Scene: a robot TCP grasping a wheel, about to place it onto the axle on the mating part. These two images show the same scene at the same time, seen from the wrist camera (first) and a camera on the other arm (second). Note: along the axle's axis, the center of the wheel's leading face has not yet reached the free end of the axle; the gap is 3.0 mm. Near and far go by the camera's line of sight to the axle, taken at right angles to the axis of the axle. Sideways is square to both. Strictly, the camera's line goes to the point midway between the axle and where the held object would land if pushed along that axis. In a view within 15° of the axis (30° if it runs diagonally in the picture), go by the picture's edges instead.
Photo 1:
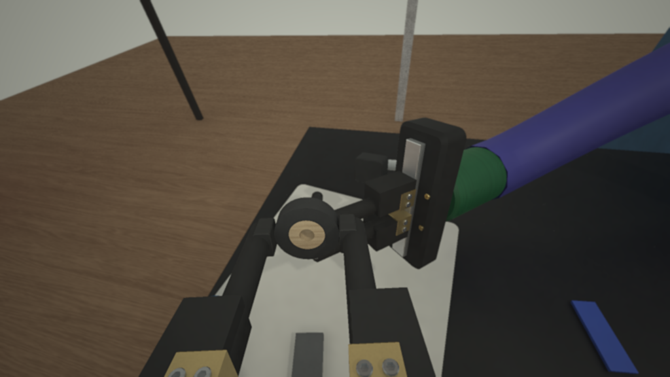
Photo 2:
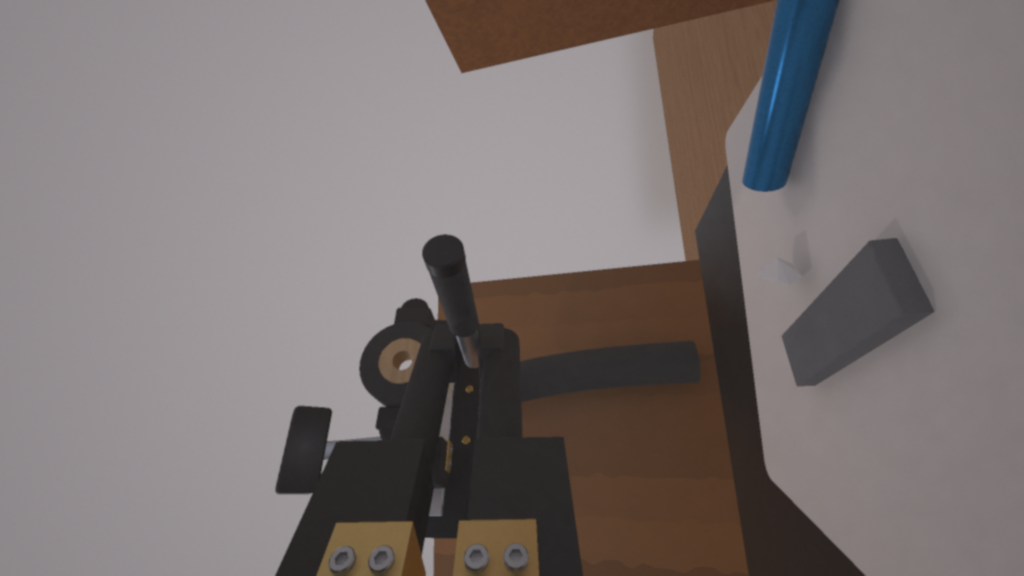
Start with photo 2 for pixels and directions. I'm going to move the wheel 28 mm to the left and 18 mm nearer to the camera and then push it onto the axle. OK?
Not yet. That move goes the wrong way. Move the wheel 28 mm to the right and 18 mm nearer to the camera. Then guide it straight on.
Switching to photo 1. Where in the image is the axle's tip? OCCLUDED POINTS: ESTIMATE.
(314, 256)
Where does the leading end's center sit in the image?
(308, 222)
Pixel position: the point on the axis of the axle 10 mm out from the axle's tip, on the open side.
(313, 267)
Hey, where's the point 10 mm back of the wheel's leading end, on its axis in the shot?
(307, 232)
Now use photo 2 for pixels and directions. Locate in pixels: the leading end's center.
(402, 360)
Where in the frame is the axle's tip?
(474, 360)
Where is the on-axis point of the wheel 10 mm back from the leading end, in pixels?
(407, 367)
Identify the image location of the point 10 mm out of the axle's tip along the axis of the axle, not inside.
(476, 368)
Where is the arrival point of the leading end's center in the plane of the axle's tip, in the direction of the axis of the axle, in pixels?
(400, 357)
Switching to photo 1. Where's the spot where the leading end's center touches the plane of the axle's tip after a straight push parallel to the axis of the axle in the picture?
(308, 219)
